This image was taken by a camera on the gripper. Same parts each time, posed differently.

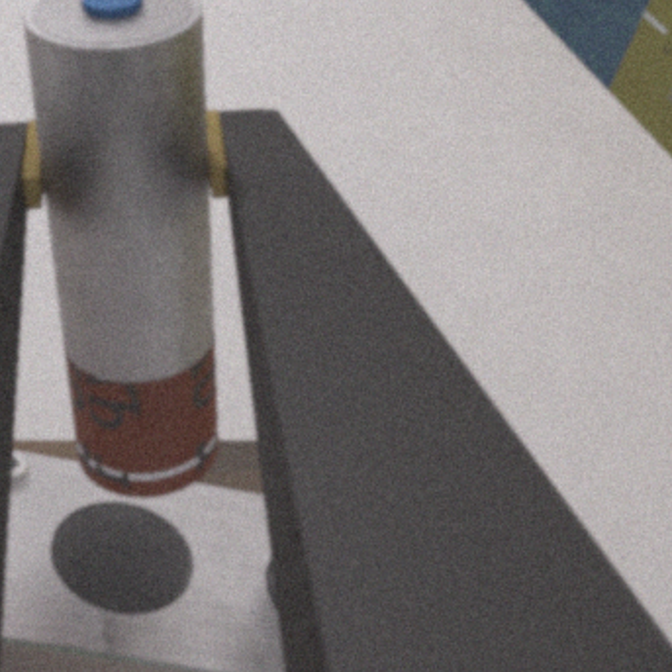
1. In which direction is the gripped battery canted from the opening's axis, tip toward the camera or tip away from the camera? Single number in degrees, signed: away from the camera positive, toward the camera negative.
4

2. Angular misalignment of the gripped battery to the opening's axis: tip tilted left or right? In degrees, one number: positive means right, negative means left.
15

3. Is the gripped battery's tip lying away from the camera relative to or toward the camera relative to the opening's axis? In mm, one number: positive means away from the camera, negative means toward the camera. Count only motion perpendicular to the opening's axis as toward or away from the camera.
5
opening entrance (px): (122, 555)
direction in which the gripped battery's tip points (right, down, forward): [0.02, 0.83, 0.55]

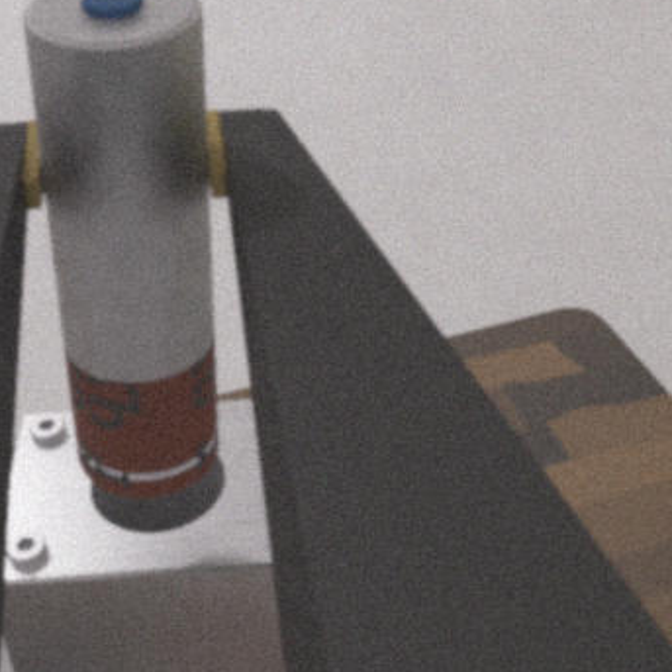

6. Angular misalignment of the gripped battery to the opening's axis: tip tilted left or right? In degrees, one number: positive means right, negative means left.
-4

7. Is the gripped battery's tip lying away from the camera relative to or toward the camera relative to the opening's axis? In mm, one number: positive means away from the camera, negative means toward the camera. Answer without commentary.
-10
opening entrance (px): (157, 481)
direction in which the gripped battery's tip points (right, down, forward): [0.02, 0.83, 0.55]

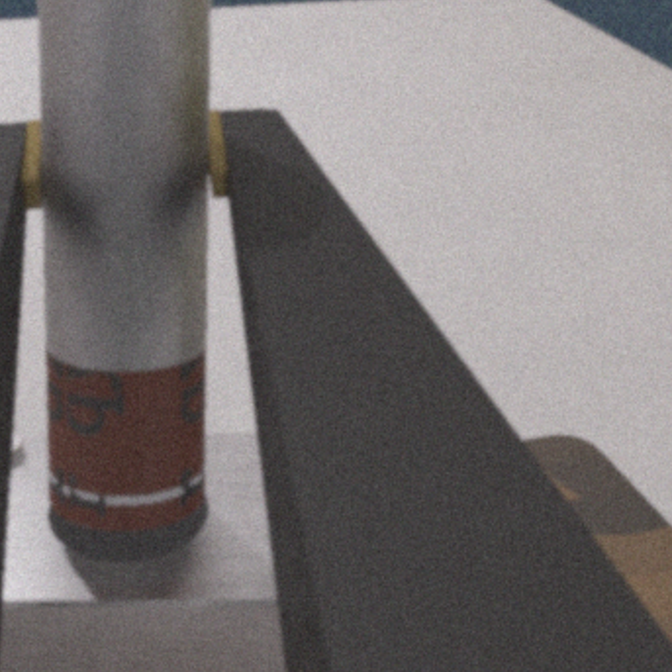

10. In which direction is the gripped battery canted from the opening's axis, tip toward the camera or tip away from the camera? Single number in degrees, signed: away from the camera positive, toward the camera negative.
-10

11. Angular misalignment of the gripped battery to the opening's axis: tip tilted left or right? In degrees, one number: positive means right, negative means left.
-2

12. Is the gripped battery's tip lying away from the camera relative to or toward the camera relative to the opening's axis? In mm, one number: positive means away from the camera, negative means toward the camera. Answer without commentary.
-2

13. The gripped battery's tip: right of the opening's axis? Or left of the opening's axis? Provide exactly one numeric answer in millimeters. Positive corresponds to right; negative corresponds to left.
0
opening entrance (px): (128, 508)
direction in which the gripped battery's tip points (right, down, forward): [-0.02, 0.97, 0.24]

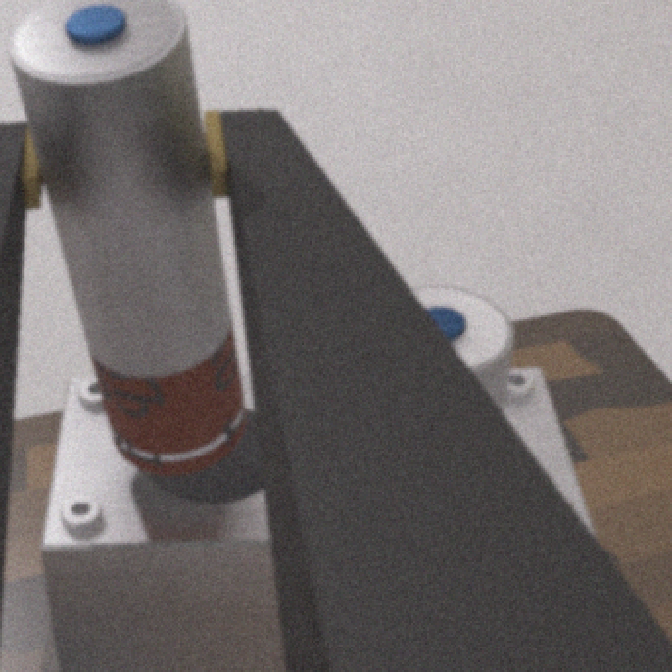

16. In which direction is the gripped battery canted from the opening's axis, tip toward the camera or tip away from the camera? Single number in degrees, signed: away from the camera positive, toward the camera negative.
7

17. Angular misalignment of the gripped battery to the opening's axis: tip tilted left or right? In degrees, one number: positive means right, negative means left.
5

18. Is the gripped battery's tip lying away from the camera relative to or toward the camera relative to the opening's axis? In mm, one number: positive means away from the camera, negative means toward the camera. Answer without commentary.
0

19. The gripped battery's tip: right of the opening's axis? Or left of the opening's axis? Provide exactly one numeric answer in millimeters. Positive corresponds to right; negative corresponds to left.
-5
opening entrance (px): (214, 451)
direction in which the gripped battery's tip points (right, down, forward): [0.11, 0.75, 0.65]

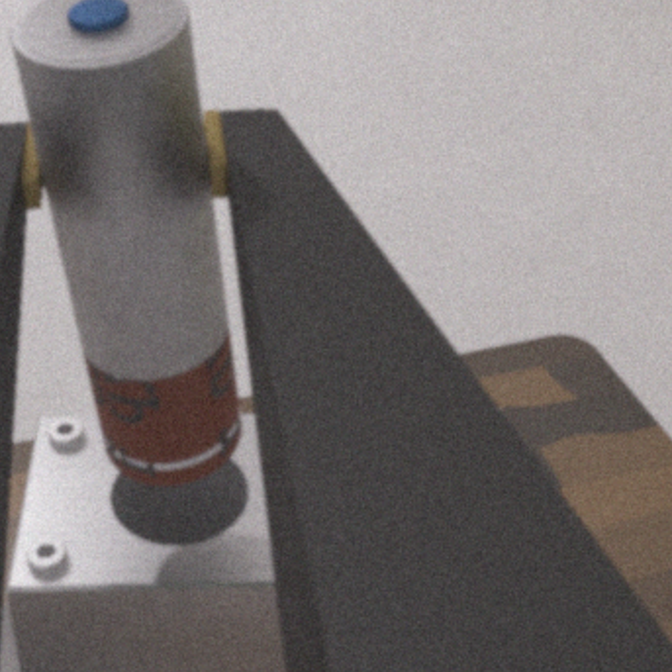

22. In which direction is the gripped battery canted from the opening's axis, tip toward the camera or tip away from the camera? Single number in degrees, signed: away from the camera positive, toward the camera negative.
4

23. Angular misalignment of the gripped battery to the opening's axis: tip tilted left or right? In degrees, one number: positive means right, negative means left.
4

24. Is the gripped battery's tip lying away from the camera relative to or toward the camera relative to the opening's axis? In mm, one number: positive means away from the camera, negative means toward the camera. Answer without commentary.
-3

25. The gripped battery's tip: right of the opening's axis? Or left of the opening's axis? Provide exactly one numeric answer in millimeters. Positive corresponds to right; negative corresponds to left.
0
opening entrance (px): (179, 492)
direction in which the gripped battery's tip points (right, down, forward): [0.09, 0.79, 0.61]

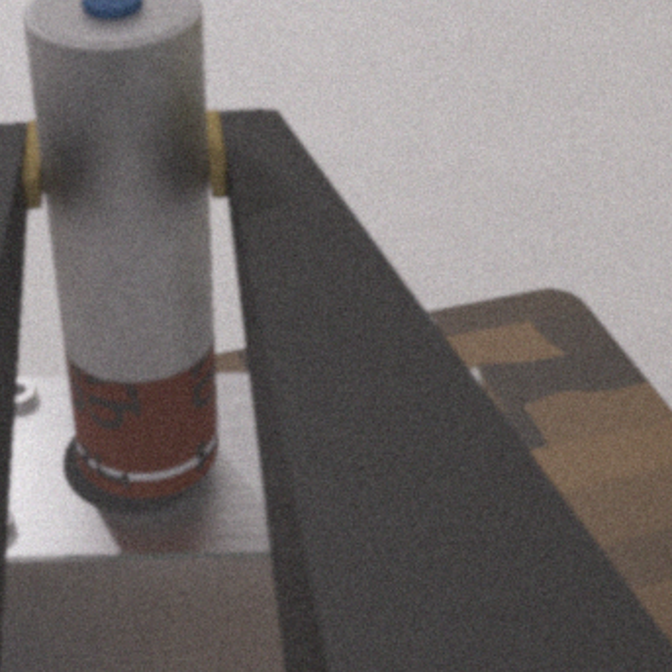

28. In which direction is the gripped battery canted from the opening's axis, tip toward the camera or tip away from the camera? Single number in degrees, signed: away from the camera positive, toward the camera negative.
-2

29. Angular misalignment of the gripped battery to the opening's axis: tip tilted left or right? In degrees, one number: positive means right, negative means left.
0

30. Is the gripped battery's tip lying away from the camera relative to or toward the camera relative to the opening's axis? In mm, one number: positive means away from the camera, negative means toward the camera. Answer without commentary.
-2

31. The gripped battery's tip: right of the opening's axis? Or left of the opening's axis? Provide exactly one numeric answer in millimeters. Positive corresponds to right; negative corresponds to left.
2
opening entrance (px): (136, 457)
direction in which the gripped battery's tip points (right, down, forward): [0.02, 0.83, 0.55]

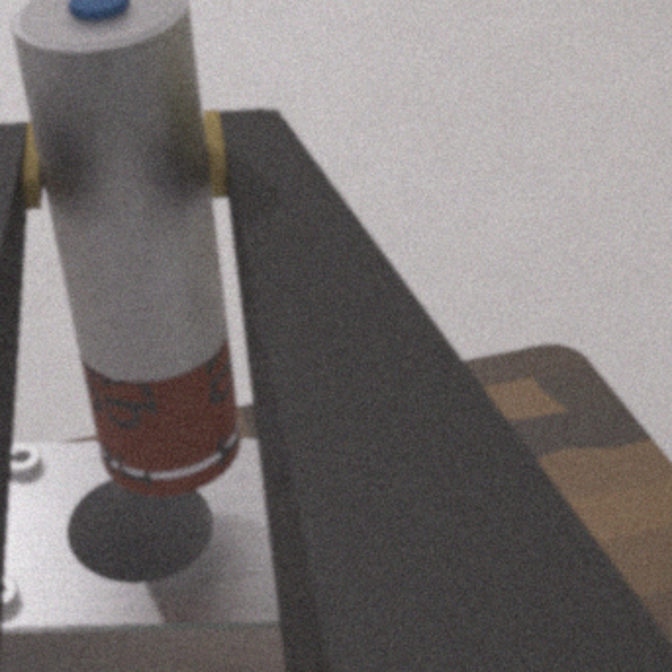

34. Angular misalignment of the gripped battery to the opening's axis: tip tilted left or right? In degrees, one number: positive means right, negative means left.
4

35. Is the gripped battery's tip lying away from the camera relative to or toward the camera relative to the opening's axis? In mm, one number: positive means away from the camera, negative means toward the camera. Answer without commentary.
4

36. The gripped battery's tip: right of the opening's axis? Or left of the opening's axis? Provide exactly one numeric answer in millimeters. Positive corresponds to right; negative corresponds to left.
6
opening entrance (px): (140, 525)
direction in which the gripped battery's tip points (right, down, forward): [0.09, 0.83, 0.56]
